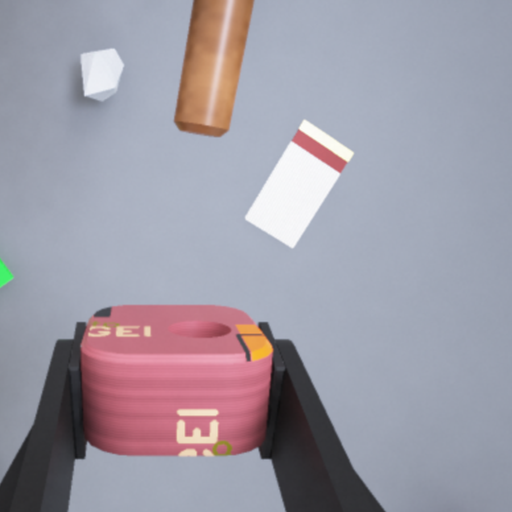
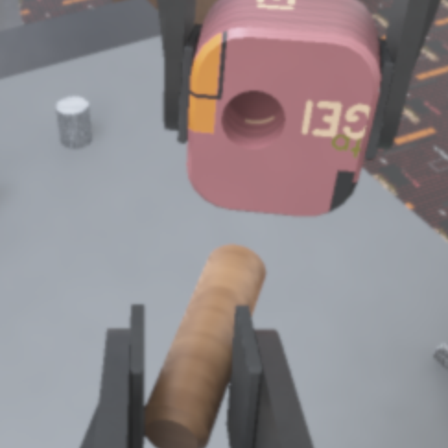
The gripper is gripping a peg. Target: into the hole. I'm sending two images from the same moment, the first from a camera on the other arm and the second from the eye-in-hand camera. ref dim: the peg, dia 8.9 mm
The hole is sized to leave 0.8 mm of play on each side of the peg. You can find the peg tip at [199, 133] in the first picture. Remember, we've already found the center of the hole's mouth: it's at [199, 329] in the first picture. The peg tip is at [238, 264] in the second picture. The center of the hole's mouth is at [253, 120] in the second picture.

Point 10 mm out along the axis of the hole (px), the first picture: [201, 269]
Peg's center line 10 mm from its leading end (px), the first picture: [212, 63]
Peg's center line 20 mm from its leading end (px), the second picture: [202, 356]
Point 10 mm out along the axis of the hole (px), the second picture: [248, 153]
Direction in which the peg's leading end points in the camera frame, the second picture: [0.31, -0.71, 0.63]
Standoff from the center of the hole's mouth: 30.4 mm
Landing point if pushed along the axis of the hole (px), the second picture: [252, 152]
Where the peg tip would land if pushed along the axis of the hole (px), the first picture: [193, 320]
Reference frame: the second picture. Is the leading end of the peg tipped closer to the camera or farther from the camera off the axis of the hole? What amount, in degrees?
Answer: 0°
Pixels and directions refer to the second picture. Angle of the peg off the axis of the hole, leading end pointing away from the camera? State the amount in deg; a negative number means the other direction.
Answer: 0
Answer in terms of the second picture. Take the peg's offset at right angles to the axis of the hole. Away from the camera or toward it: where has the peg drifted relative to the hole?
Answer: Away from it
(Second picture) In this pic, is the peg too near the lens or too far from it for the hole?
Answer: Too far
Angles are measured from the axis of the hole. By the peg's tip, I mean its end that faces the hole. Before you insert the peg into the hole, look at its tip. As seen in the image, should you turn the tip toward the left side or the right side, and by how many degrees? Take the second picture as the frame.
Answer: The left side, 9 degrees
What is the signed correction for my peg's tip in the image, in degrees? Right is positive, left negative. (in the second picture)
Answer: -9°
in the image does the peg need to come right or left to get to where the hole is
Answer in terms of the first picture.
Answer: right
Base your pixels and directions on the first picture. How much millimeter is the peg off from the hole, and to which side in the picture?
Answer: 1.1 mm to the left
